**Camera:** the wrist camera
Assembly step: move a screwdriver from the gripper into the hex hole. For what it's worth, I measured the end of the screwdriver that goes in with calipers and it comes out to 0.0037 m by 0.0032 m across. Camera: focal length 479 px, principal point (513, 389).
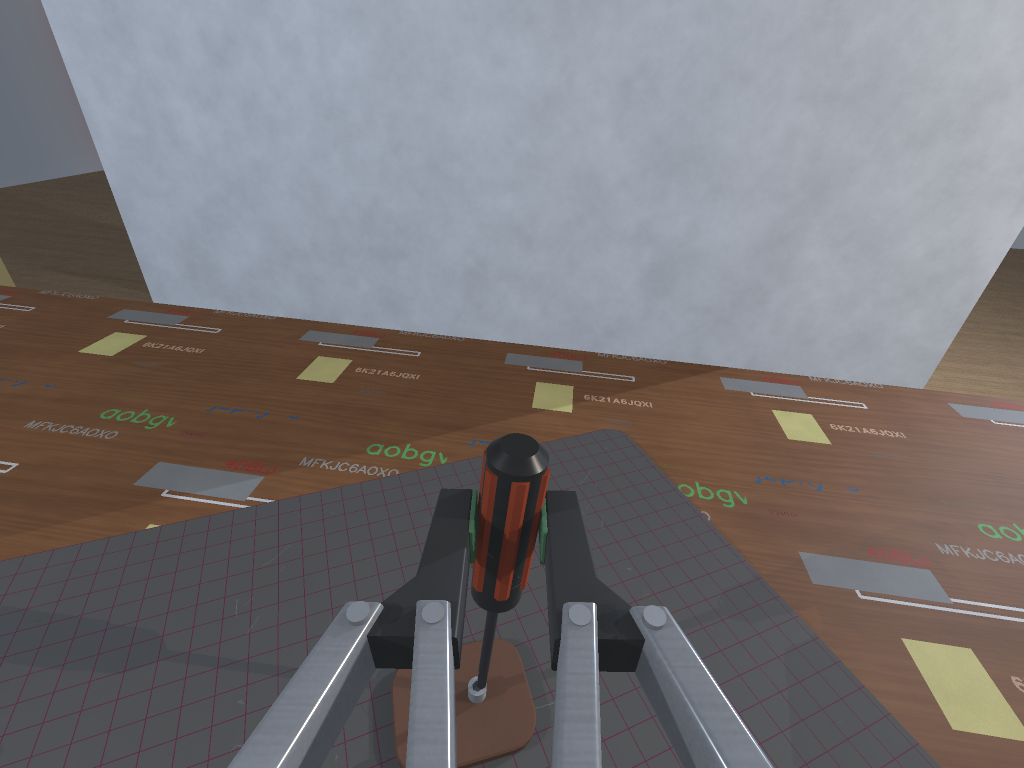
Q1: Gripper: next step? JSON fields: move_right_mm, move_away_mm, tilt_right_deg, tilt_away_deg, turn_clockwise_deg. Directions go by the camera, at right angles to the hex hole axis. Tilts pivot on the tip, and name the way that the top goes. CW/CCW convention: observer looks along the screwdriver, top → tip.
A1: {"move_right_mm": -1.4, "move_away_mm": -0.4, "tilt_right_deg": -4, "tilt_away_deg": -1, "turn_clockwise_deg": -16}
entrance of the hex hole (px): (477, 686)
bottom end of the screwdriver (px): (481, 684)
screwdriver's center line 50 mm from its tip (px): (494, 600)
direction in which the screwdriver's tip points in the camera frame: [-0.12, 0.85, 0.52]
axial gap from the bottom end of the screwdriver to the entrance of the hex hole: 0.2 mm
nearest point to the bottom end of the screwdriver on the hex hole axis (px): (477, 685)
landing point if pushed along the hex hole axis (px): (481, 685)
